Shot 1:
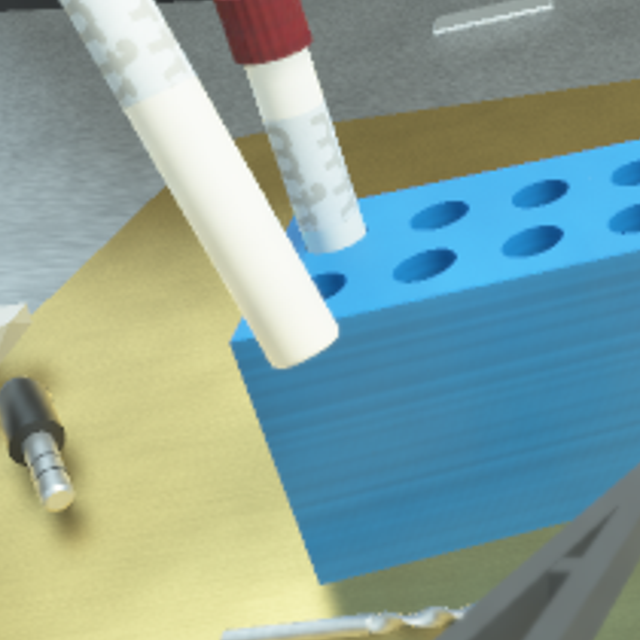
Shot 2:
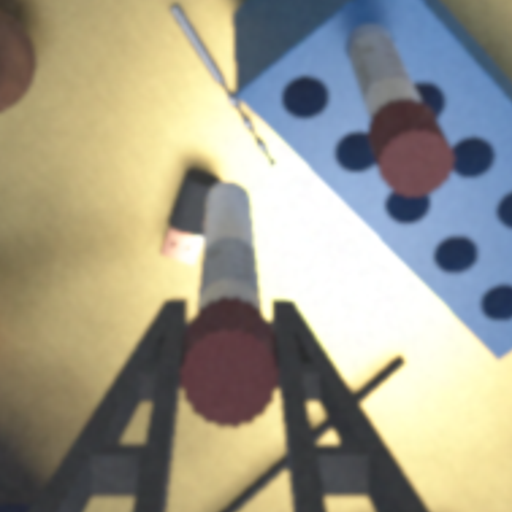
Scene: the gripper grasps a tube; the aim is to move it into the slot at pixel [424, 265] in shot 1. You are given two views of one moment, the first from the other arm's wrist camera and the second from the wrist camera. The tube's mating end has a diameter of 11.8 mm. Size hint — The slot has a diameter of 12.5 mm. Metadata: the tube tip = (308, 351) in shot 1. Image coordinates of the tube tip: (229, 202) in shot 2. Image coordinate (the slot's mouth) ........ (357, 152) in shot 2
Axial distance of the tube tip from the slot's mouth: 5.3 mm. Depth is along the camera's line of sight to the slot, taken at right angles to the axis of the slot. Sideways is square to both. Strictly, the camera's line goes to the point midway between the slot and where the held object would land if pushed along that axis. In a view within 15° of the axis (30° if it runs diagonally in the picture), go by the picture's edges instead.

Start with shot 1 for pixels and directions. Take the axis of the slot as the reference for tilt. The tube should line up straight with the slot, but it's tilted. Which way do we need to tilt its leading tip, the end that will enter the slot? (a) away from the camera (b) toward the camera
a

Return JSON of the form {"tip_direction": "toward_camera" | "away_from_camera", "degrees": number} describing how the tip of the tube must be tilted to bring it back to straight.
{"tip_direction": "away_from_camera", "degrees": 16}

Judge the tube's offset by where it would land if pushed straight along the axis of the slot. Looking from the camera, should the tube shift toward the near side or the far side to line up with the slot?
Far side

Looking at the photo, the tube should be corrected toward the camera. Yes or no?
No

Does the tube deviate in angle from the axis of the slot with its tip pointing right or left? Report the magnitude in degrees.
Right, 10°
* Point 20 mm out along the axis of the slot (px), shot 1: (397, 178)
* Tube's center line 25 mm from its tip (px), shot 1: (238, 229)
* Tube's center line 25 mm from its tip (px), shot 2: (229, 228)
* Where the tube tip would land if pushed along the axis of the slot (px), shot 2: (229, 191)
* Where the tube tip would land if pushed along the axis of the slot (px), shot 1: (317, 376)

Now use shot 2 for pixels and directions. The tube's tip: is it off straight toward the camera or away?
Away, by 18°.

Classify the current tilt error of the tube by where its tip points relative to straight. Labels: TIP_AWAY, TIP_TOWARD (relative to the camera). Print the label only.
TIP_AWAY
